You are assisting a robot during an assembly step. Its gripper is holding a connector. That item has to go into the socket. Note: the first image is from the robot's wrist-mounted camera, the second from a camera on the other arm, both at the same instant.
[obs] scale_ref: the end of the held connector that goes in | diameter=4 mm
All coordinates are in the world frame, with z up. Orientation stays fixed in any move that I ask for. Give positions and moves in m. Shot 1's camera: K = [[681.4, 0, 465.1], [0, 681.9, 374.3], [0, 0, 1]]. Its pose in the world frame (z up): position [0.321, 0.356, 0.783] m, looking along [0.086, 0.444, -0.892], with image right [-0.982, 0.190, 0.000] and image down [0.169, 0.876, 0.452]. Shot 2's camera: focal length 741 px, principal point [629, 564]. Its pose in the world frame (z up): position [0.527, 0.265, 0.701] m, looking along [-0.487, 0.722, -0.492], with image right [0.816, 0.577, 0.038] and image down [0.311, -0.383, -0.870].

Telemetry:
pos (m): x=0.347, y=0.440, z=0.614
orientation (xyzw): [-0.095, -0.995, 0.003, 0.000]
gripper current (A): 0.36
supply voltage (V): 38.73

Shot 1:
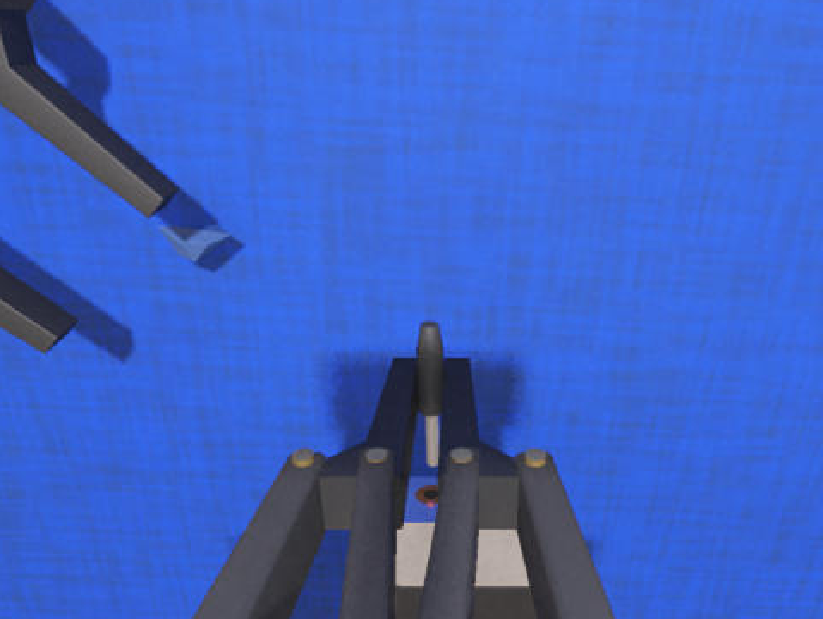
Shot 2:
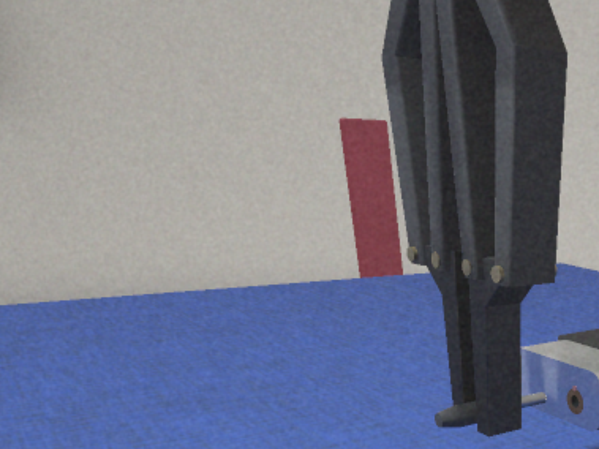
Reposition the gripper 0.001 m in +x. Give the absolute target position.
x=0.348, y=0.440, z=0.614

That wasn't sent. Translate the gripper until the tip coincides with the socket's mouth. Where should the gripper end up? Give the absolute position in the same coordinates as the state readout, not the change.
x=0.351, y=0.453, z=0.610

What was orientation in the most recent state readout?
[-0.095, -0.995, 0.003, 0.000]
